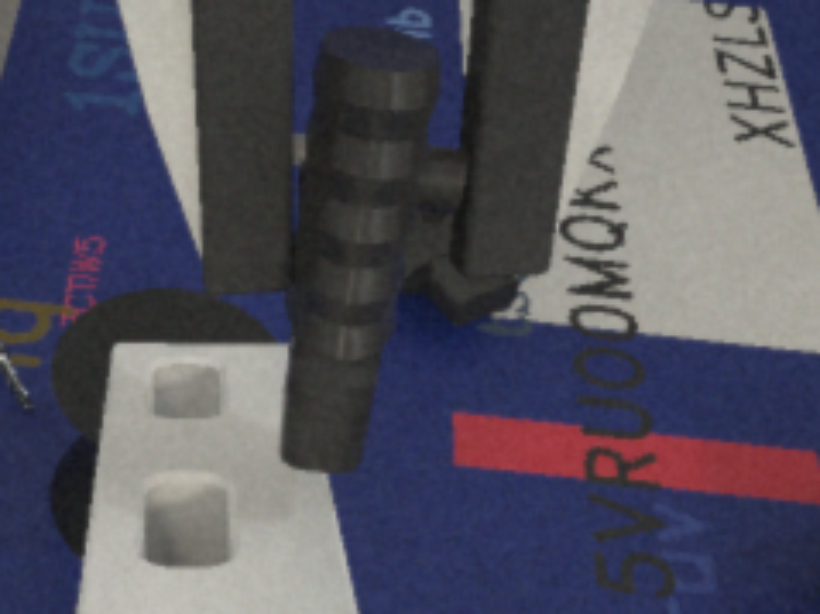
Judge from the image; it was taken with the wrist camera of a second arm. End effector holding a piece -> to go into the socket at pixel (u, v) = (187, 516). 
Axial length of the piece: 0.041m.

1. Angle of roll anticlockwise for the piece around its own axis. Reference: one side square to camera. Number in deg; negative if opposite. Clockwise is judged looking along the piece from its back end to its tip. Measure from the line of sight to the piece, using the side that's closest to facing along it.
4

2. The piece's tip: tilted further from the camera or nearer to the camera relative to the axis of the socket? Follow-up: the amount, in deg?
Nearer, 1°

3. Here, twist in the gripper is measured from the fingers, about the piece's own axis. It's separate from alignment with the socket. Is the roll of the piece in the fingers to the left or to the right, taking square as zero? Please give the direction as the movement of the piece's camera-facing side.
Left

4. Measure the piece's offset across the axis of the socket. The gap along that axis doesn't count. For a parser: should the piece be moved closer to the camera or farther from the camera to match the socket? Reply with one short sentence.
It should be moved closer to the camera.

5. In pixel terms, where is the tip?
(319, 436)

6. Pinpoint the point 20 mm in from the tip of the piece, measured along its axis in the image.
(345, 266)

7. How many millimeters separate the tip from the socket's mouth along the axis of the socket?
8.7 mm

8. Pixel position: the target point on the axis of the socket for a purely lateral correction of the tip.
(187, 451)

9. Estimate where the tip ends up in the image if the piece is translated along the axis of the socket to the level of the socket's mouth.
(313, 499)

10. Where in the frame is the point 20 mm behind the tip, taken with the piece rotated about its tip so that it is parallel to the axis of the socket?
(335, 266)
